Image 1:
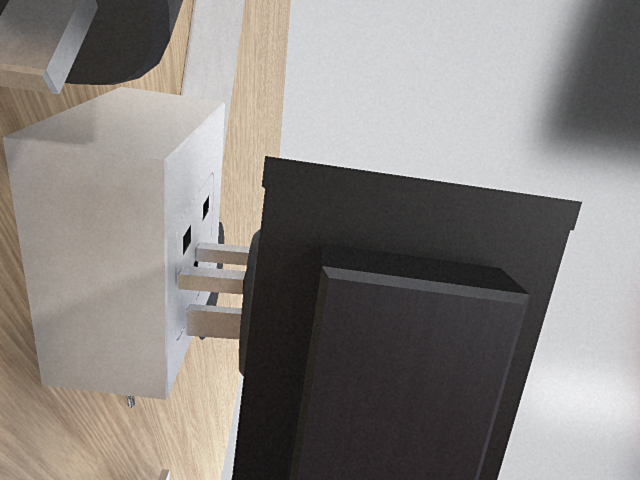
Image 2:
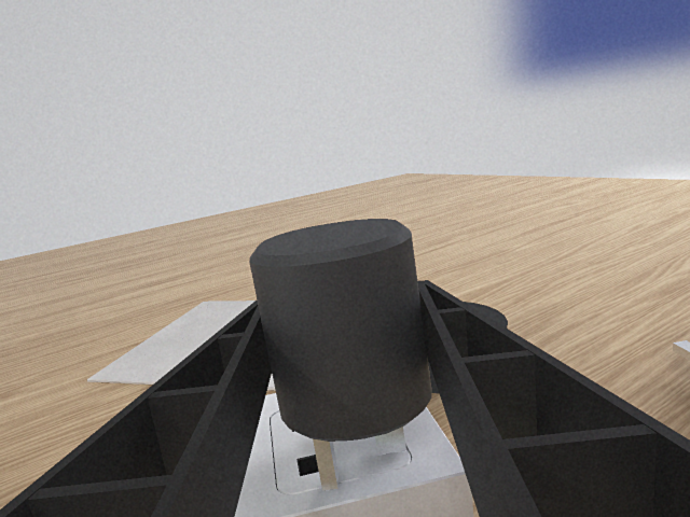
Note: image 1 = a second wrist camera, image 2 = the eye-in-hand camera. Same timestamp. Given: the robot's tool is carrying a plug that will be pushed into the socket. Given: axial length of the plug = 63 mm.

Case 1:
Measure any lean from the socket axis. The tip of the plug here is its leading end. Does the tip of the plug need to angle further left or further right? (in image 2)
Further left
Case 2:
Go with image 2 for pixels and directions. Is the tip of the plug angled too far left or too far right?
Too far right
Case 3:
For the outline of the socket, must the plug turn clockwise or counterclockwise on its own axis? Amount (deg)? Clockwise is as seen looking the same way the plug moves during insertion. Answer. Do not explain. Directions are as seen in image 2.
11.2° counterclockwise
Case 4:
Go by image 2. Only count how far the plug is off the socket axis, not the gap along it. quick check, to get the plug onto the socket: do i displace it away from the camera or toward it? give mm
away from the camera, 12.5 mm
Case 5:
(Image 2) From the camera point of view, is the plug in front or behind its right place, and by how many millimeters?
In front, 12.5 mm
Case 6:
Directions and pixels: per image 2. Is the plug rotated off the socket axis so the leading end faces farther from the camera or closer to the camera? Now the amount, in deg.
2.4° closer
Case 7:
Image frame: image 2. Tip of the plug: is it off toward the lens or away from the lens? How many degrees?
Toward the lens, 2.4°
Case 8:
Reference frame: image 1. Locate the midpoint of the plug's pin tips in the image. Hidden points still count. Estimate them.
(187, 295)
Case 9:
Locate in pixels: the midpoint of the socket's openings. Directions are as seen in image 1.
(196, 251)
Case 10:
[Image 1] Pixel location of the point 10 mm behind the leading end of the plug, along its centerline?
(223, 298)
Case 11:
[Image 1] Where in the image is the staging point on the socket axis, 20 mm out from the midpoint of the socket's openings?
(262, 260)
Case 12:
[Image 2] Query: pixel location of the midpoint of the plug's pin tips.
(365, 453)
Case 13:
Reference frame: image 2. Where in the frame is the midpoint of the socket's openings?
(334, 435)
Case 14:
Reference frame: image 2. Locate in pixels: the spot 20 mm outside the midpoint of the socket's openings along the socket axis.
(325, 376)
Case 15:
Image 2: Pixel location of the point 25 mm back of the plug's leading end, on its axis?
(352, 372)
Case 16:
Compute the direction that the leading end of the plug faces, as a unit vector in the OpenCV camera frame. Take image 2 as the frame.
[0.15, 0.96, 0.22]
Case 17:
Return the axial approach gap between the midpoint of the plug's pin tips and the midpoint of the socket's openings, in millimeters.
1.0
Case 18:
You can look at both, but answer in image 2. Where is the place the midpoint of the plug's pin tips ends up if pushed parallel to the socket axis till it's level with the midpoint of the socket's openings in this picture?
(365, 456)
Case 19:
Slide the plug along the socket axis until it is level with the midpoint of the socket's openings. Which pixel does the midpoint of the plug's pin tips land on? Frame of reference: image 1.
(183, 294)
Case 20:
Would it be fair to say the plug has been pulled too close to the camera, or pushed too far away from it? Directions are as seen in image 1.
pulled
